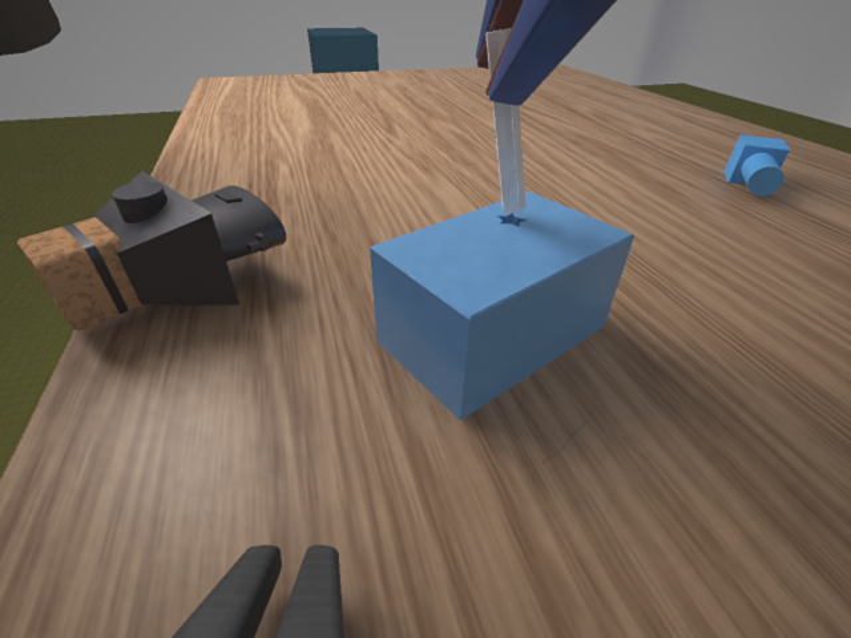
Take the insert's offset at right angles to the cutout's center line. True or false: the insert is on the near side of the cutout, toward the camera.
False
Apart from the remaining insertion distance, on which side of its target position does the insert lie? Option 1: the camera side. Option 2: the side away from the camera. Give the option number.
2
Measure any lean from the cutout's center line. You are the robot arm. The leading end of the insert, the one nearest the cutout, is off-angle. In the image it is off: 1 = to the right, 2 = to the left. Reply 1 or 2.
1
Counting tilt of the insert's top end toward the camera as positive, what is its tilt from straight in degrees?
-3°
